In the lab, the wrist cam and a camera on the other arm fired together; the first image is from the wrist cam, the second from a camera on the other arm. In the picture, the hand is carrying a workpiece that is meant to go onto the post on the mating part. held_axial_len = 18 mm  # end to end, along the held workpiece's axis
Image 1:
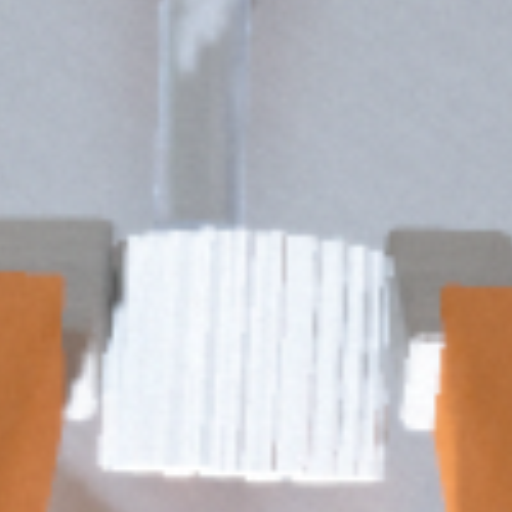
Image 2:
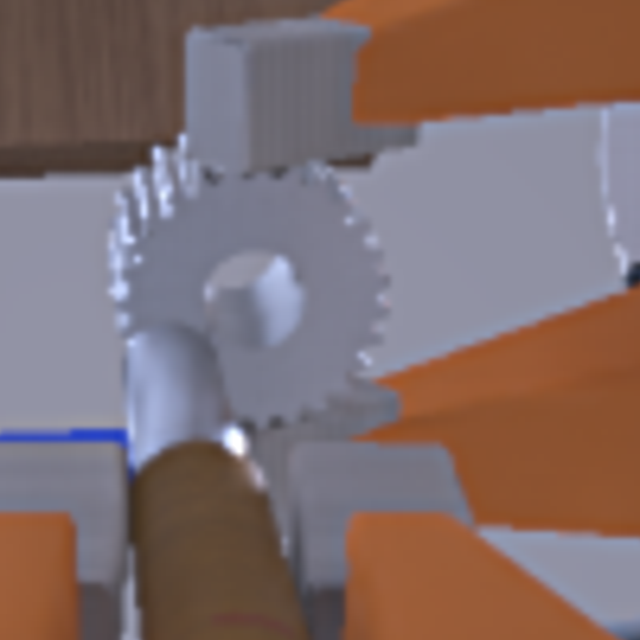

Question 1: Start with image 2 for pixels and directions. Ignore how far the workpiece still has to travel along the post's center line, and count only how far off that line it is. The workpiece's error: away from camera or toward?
Toward the camera.
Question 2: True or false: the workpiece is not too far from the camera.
True
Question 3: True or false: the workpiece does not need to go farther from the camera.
False
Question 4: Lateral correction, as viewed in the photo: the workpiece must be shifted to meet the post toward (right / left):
Left
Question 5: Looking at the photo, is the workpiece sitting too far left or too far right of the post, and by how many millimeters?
Too far right, 8.3 mm
